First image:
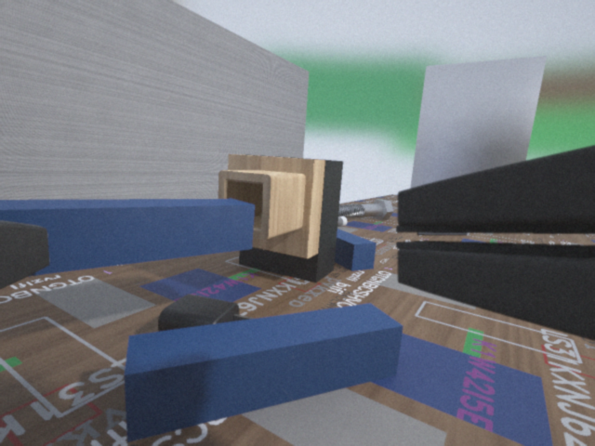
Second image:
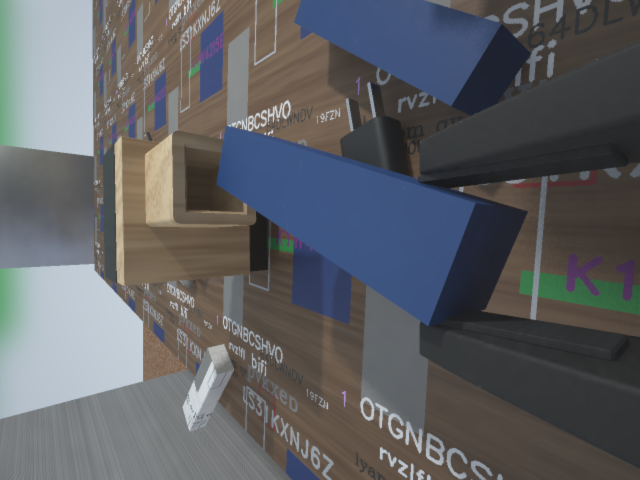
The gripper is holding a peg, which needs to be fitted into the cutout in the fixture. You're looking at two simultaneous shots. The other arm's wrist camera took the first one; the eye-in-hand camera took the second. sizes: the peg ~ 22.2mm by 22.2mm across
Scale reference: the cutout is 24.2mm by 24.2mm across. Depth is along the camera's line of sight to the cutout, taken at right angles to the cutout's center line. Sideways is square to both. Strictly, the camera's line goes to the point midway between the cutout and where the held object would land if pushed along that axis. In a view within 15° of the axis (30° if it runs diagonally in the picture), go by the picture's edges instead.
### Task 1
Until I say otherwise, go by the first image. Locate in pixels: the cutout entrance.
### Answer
(242, 204)
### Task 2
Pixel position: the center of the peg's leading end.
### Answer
(241, 222)
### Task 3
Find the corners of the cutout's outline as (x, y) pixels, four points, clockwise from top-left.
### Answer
(226, 180), (262, 184), (260, 229), (225, 222)
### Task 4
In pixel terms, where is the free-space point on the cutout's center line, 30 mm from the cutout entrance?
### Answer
(204, 209)
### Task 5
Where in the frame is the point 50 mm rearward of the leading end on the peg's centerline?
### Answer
(138, 229)
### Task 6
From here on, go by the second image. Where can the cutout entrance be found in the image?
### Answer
(217, 181)
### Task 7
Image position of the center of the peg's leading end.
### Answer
(247, 160)
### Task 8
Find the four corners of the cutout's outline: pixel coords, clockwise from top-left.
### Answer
(187, 146), (244, 156), (244, 212), (188, 209)
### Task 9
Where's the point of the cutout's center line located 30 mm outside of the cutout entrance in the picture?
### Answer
(254, 169)
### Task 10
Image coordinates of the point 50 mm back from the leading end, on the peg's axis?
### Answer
(323, 193)
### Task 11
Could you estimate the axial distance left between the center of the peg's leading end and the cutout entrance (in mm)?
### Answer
11.0 mm
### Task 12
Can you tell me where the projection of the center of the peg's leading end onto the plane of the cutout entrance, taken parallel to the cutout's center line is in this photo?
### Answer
(235, 164)
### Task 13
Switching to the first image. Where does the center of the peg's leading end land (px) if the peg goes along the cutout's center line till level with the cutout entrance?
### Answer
(253, 220)
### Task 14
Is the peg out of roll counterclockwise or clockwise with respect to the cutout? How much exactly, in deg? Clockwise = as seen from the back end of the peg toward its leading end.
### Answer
clockwise, 1 deg
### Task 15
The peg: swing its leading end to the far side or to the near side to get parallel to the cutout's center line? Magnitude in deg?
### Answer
far side, 21 deg
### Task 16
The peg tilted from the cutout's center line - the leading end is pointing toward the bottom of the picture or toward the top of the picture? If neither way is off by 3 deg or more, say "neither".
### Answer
down
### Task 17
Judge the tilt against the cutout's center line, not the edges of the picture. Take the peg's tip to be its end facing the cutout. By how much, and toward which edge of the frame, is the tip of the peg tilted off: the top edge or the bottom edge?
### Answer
7° toward the bottom edge
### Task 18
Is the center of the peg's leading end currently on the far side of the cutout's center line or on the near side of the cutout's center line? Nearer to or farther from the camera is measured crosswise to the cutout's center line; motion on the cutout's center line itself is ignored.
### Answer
near side
